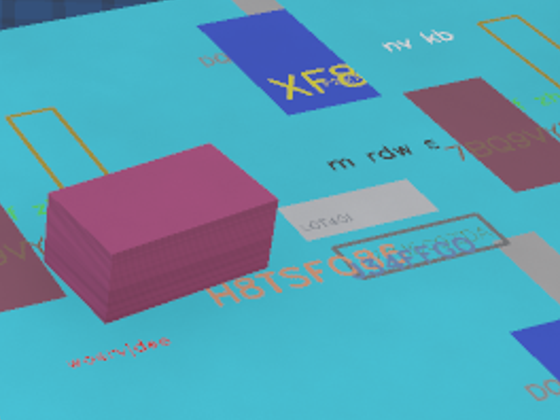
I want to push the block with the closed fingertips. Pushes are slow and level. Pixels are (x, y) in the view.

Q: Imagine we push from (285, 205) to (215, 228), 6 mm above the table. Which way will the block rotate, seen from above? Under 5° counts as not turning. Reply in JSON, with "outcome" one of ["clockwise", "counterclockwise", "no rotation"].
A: {"outcome": "no rotation"}
